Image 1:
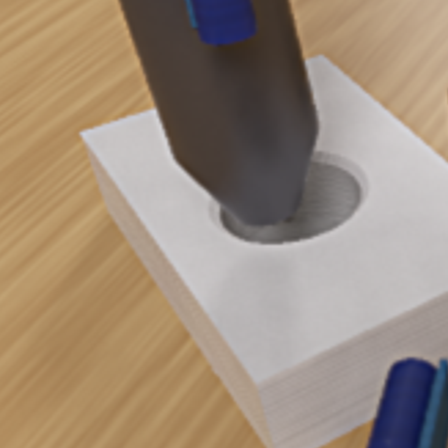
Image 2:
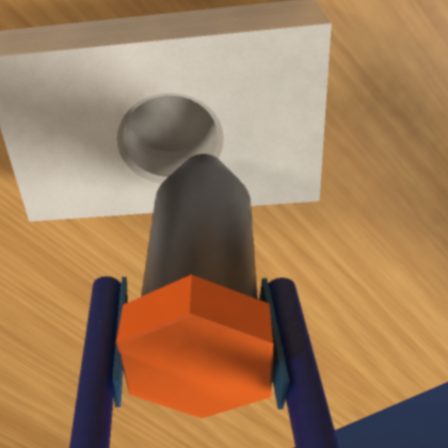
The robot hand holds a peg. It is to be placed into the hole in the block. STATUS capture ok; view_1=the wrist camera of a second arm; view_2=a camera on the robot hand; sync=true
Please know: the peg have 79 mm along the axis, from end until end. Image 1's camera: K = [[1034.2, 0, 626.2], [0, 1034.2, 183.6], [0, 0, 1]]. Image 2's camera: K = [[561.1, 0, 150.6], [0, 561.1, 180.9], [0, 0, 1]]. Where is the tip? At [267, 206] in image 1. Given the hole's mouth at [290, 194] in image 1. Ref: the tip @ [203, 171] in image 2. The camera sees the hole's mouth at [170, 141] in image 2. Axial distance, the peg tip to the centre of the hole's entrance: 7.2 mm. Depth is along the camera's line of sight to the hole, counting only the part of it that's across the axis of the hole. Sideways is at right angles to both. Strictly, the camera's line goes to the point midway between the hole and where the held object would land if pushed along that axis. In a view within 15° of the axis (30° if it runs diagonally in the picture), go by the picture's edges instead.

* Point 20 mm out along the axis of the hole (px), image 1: [274, 123]
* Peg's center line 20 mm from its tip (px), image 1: [244, 129]
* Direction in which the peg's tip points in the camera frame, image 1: [0.04, 0.82, 0.56]
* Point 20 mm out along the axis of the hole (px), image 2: [169, 173]
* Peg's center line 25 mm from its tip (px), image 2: [201, 219]
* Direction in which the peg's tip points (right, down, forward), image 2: [0.10, -0.60, 0.80]
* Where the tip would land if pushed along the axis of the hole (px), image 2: [202, 160]
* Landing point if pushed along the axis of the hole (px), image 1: [273, 231]
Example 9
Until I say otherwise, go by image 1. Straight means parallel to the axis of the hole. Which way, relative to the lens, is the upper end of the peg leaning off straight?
Away from the lens
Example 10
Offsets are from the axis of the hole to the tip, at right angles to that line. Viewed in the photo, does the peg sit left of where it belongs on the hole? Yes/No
Yes
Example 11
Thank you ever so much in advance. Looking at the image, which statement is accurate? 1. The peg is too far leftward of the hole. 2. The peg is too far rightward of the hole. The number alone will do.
1
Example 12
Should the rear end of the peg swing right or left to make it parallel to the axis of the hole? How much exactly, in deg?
2 degrees right
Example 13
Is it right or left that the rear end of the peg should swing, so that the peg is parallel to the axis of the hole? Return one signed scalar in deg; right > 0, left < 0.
2
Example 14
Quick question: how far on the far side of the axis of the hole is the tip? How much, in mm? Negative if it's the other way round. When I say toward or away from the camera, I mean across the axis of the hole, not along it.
-12.8
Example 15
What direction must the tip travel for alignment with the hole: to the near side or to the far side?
Far side
